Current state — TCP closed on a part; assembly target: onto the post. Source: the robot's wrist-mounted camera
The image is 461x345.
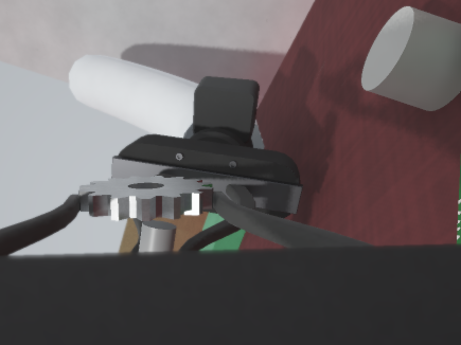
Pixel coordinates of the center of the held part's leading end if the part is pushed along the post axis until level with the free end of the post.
(144,224)

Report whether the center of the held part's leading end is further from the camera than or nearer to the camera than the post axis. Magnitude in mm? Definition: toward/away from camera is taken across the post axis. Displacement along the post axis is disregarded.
Nearer, 2.0 mm

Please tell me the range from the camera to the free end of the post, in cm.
17.3 cm

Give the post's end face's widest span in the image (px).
34 px

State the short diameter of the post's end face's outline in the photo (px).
8 px

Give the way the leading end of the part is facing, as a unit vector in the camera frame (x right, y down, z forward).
[0.02, 0.96, 0.27]

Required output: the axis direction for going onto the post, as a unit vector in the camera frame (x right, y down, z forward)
[-0.13, 0.96, 0.26]

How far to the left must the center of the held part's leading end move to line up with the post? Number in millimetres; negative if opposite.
-6.0

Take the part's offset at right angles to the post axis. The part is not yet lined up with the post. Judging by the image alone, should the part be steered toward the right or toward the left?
Toward the right

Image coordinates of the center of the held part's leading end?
(146,204)

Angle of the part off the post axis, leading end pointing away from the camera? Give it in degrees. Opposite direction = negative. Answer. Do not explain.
1

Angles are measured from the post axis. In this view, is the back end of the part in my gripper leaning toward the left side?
Yes

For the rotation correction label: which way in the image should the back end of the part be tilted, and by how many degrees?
Right, 8°

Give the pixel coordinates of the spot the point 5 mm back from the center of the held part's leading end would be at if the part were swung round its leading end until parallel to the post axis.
(148,192)

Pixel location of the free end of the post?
(159,224)
